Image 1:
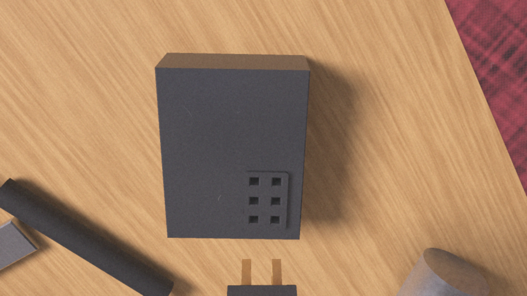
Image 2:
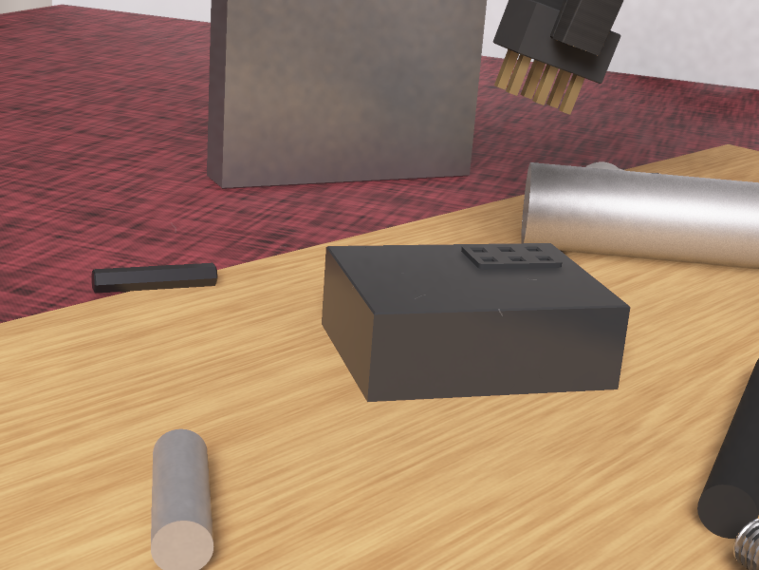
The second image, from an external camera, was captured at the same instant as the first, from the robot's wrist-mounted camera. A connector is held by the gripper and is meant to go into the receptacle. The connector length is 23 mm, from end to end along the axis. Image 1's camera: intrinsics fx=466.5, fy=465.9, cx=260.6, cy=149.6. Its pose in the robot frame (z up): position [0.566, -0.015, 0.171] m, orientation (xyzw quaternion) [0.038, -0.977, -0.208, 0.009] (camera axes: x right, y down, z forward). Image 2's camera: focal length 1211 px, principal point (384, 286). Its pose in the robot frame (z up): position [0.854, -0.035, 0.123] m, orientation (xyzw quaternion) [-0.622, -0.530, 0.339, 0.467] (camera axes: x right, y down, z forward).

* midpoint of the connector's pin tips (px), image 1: (261, 278)
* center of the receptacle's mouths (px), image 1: (265, 201)
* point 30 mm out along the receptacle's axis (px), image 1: (266, 251)
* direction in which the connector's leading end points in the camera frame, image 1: [-0.01, -0.65, 0.76]
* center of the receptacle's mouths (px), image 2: (511, 254)
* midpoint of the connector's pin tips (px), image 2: (532, 100)
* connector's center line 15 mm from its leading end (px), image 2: (553, 44)
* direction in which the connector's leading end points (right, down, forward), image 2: [-0.34, 0.91, 0.23]
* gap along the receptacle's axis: 42 mm
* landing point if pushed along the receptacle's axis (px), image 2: (514, 255)
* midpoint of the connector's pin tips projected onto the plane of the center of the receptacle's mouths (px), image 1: (261, 201)

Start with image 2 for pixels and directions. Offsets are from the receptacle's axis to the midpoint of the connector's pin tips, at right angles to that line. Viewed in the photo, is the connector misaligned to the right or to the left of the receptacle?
Right

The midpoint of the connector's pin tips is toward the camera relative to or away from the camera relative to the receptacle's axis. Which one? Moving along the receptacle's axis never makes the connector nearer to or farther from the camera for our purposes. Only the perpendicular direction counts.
toward

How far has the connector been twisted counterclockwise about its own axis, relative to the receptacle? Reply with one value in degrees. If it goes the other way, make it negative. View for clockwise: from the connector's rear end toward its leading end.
+1

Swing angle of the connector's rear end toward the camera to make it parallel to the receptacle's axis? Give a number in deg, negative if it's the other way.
+7

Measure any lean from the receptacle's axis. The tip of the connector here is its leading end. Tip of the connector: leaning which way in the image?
Left

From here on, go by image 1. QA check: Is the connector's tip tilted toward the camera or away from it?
The tip is tilted 17° toward the camera.

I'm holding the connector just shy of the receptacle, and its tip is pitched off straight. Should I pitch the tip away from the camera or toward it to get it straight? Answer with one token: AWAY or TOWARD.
AWAY
